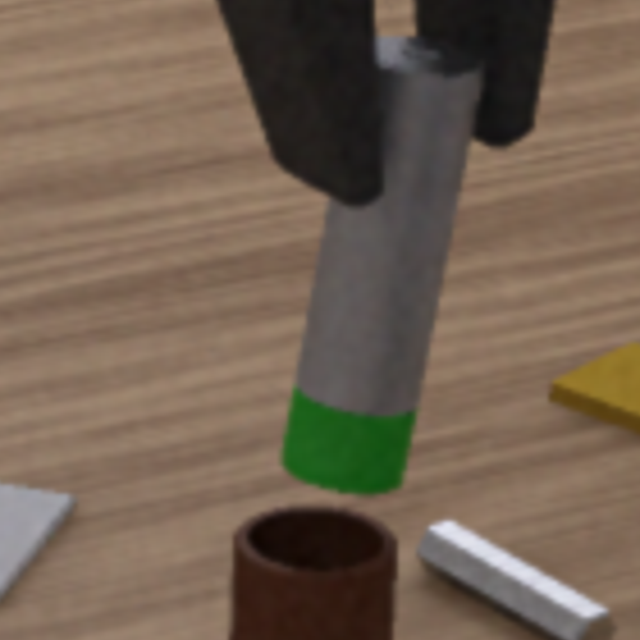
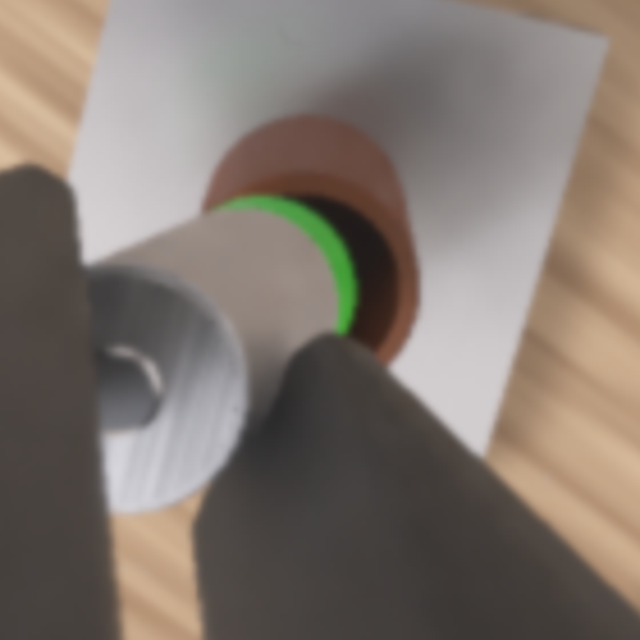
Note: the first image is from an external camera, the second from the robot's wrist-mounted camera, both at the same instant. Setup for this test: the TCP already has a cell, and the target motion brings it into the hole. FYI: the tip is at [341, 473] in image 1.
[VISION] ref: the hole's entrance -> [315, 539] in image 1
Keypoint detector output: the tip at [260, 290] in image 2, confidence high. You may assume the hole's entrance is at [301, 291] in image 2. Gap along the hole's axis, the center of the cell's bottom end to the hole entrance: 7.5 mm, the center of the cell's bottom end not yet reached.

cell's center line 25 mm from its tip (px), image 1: [380, 267]
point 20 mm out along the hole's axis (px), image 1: [323, 380]
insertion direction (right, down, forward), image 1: [-0.01, 0.88, 0.48]
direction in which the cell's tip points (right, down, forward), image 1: [-0.14, 0.90, 0.40]
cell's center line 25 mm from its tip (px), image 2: [201, 332]
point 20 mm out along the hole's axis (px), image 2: [298, 348]
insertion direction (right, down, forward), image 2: [0.12, -0.27, 0.95]
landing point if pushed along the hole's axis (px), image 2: [263, 271]
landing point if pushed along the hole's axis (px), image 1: [338, 531]
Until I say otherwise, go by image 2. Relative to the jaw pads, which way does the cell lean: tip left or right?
right
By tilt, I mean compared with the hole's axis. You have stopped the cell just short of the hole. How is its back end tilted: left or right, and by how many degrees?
Left, 7.6°
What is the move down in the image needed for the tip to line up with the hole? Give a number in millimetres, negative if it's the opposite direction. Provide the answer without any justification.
1.5
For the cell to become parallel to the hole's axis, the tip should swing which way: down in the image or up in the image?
up
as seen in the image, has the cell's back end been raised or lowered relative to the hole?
it's been raised.
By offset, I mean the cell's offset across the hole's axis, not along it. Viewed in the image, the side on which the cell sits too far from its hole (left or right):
Left
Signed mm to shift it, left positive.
-3.0 mm
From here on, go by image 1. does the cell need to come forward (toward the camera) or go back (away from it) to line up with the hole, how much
forward, 2.3 mm
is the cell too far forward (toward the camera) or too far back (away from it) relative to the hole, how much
too far back, 2.3 mm
